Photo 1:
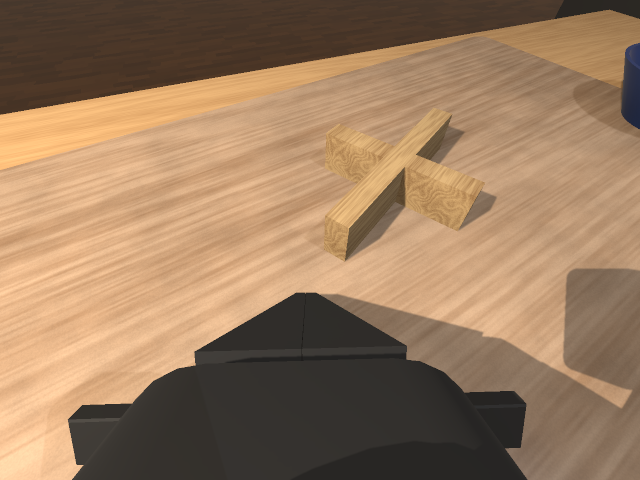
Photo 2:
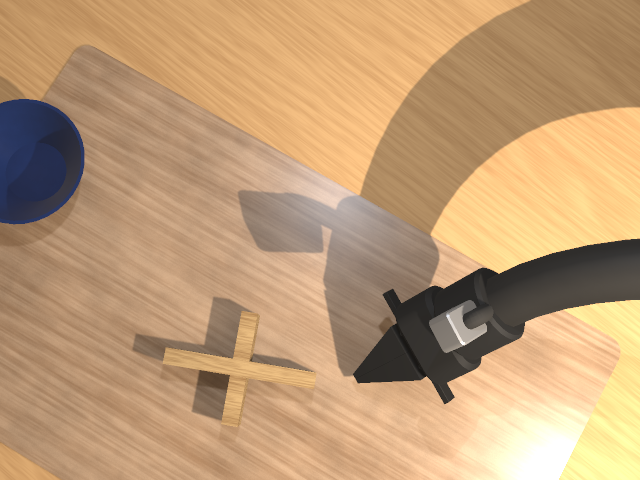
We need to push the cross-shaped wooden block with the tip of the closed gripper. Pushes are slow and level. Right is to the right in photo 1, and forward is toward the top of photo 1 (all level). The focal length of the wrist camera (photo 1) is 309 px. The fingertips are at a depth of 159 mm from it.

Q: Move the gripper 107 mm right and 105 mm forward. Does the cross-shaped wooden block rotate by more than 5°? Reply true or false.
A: true

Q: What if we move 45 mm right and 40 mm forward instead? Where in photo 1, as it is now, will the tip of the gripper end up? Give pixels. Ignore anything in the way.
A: [382, 245]
